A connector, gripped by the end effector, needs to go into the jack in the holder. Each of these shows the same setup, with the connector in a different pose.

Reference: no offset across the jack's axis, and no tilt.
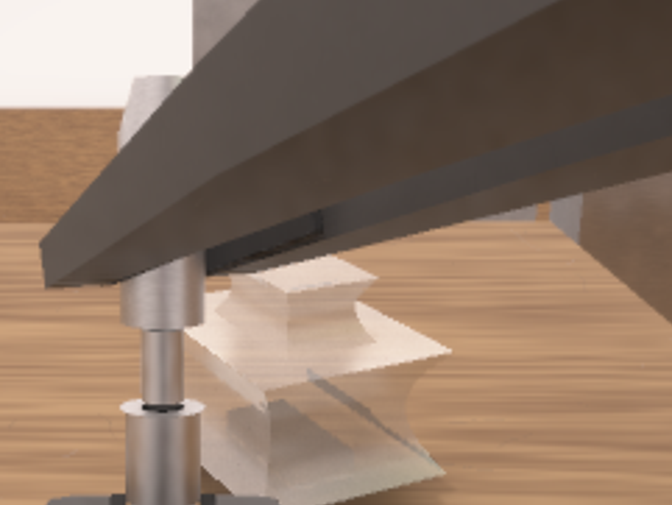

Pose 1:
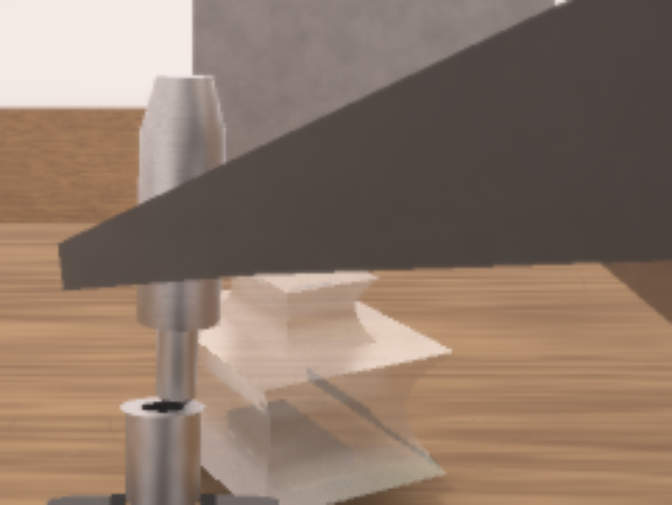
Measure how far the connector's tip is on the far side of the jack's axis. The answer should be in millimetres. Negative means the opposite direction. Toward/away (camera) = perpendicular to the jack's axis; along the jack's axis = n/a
2.4
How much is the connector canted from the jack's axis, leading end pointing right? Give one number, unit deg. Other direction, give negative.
-2

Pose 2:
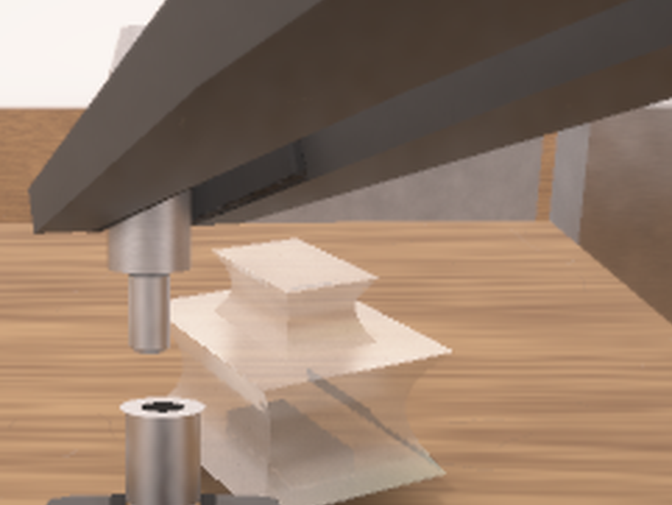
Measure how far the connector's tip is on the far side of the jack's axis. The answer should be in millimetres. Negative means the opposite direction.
3.4
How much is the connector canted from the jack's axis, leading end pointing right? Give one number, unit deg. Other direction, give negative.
0

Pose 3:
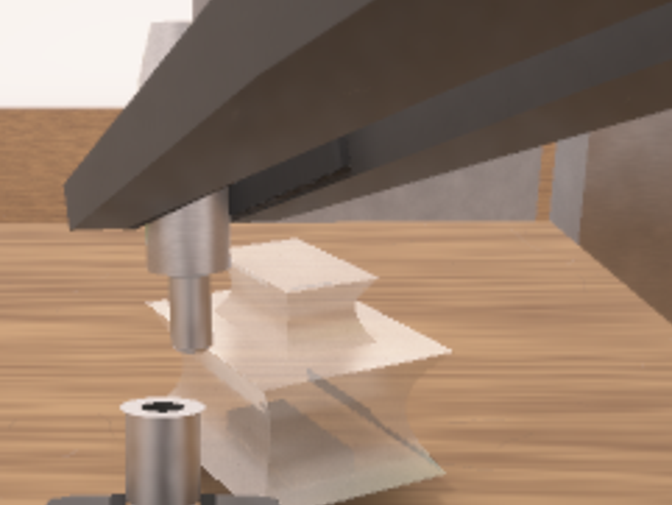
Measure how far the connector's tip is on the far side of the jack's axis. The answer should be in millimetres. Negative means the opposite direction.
2.2
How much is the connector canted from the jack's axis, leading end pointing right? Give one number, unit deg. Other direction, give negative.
2

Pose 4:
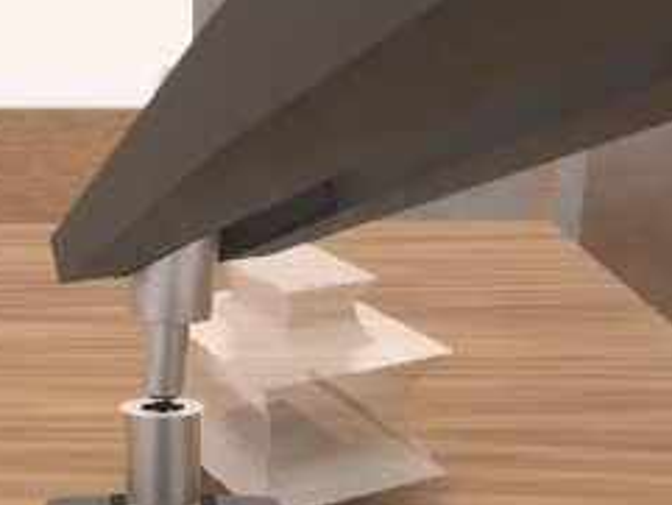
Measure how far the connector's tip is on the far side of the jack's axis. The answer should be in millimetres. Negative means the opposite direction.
0.1
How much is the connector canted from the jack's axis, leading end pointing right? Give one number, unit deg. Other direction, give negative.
-5

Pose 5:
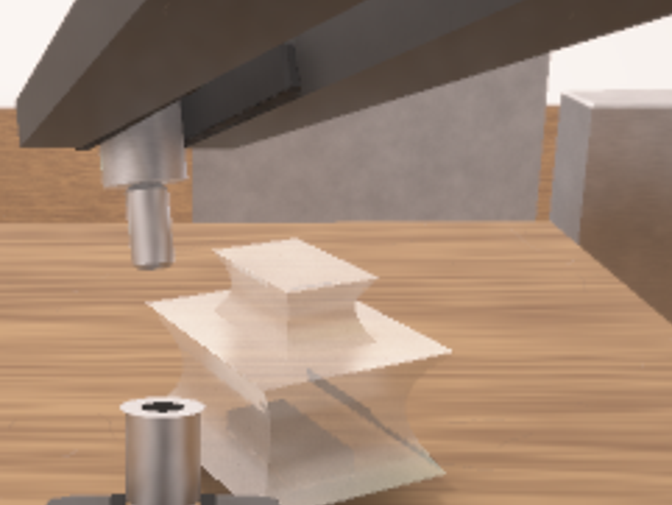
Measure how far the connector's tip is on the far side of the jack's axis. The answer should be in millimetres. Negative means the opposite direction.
-0.7
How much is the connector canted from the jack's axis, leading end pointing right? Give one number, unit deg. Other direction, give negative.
6

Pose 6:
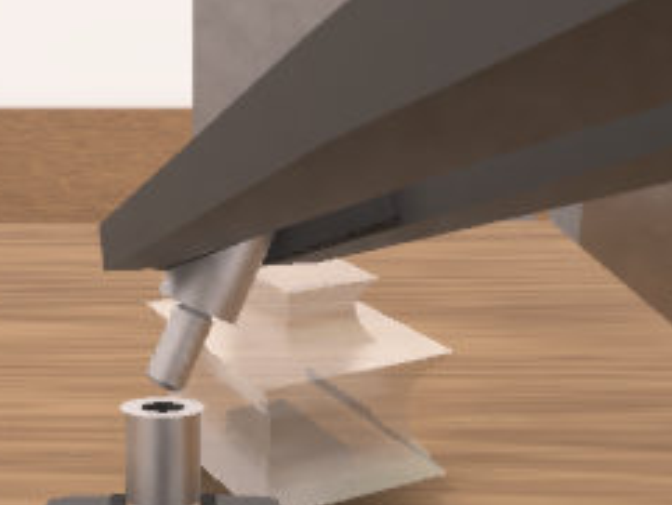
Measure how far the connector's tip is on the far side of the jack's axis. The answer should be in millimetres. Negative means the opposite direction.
0.0
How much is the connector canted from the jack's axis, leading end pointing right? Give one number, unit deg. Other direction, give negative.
-24

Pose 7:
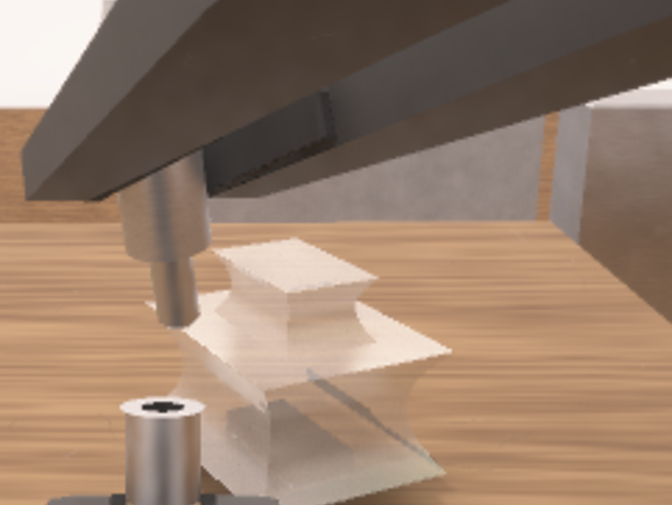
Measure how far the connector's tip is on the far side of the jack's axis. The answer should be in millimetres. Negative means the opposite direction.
-1.1
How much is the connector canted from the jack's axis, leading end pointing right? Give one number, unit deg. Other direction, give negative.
7
